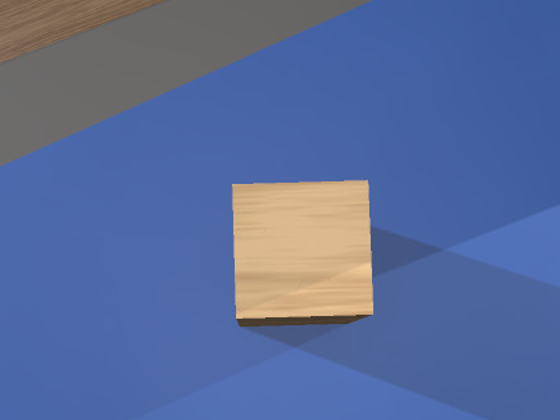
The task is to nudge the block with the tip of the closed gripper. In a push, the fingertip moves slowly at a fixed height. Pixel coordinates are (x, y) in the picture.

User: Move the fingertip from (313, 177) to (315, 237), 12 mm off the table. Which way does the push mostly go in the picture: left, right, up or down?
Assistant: down

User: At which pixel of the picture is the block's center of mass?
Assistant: (296, 261)

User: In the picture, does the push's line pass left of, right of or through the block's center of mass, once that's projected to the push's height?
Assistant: Right of it

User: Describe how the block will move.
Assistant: It slides, and turns clockwise by about 10° (seen from above).
